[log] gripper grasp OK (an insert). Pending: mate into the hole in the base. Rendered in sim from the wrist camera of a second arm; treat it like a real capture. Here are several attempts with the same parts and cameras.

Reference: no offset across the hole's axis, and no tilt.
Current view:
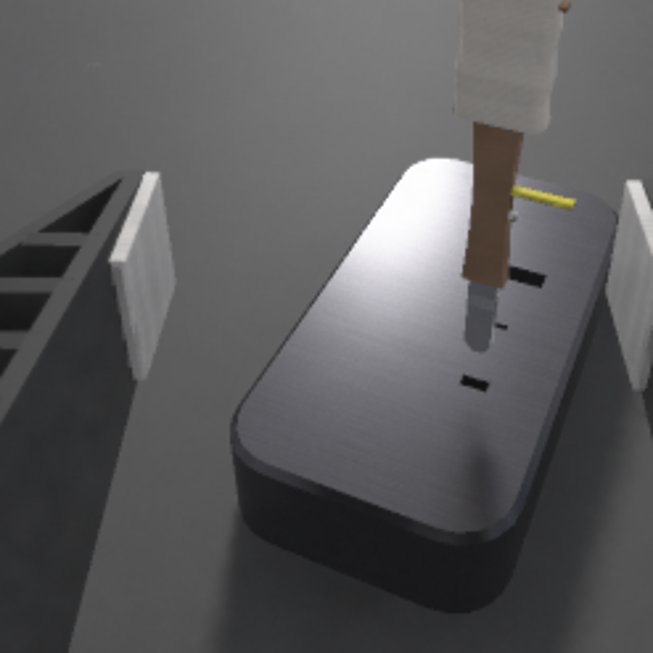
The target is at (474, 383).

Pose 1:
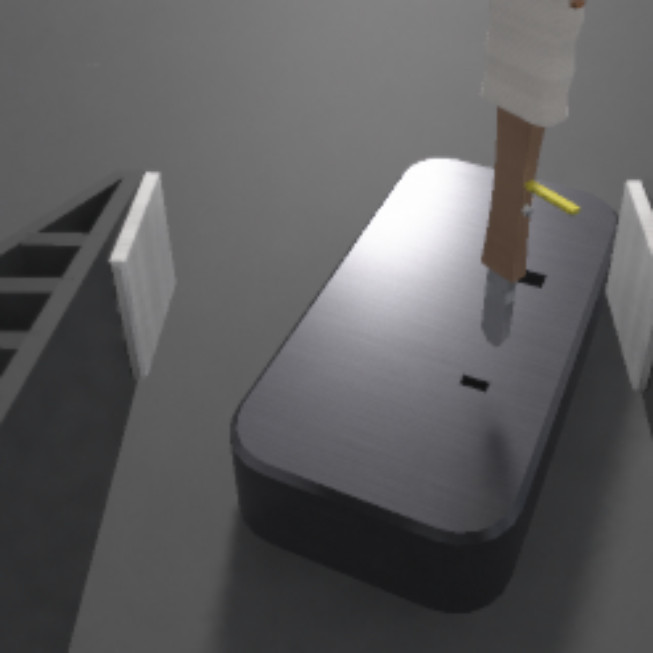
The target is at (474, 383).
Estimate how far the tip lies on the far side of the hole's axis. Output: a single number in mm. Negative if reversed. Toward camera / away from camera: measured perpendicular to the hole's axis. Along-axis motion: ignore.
2.6
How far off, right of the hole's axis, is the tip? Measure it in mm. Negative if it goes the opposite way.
2.3
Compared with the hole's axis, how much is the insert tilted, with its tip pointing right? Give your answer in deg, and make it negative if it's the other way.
-1

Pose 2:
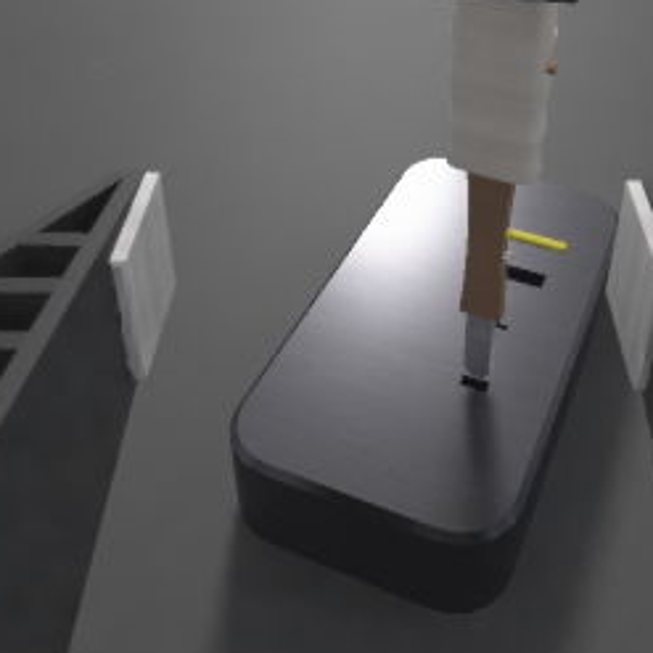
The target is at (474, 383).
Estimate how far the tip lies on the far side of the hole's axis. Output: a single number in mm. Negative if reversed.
1.2
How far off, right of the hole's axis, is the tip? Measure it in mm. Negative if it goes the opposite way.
0.3
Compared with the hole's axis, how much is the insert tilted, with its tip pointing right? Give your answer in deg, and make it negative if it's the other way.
1

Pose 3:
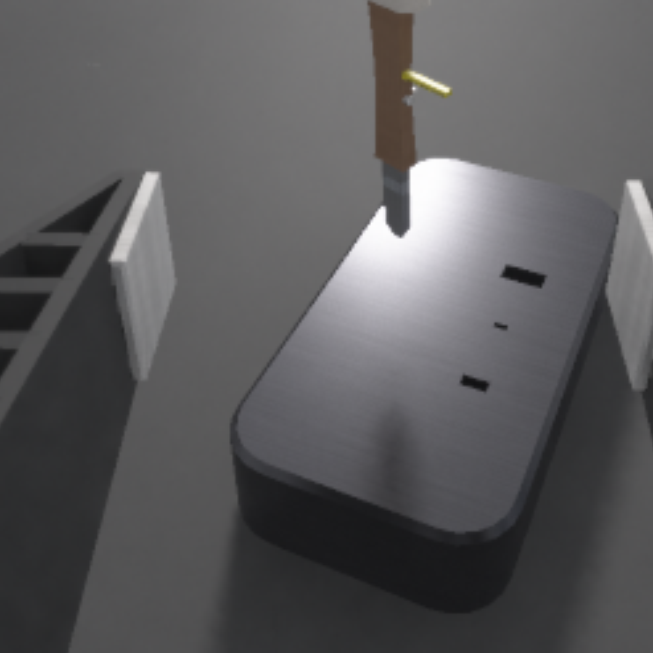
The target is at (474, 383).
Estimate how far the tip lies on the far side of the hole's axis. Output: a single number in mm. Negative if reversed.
16.9
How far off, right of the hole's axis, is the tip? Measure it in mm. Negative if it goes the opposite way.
-13.9
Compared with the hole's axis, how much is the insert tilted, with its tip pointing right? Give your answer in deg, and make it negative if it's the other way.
2
